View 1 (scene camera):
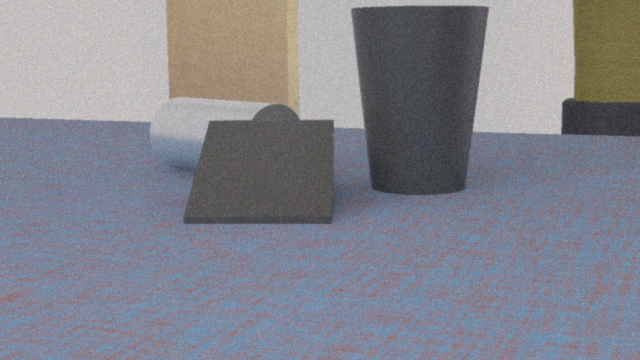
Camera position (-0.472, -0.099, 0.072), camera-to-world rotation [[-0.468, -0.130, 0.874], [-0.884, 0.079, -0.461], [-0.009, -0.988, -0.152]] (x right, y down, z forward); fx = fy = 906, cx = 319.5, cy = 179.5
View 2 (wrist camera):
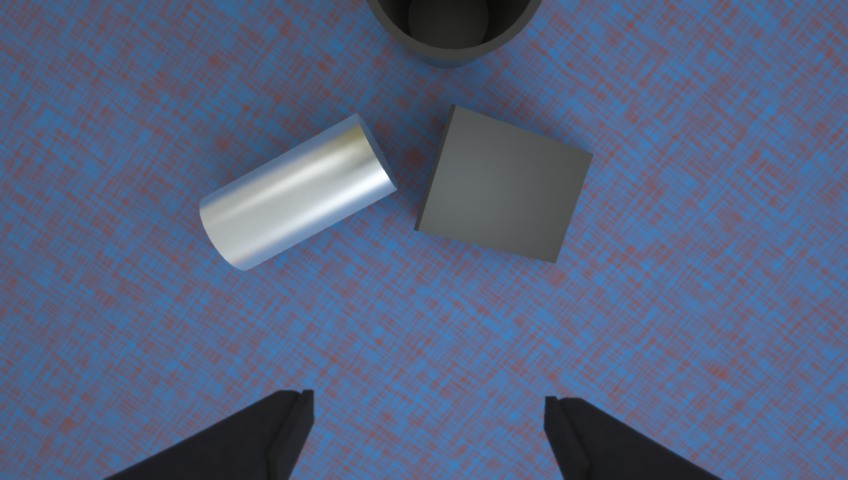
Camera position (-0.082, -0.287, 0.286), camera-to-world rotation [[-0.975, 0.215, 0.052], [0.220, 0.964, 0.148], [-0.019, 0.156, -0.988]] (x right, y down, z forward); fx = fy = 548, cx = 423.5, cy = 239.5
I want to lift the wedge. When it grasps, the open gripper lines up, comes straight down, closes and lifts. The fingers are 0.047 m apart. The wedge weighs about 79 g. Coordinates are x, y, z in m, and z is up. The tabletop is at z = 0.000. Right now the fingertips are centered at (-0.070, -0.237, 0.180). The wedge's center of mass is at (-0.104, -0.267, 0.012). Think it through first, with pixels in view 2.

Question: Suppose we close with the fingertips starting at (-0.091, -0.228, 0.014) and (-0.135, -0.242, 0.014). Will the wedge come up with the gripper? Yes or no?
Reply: Open fingertips: (476, 265) and (558, 218)
Their height above the table: 0.014 m
Way in: clear.
The fingers overlap it by 0.004 m from their tips.
They meet a corner or a slope.
That's too steep for friction to hold.
Answer: No
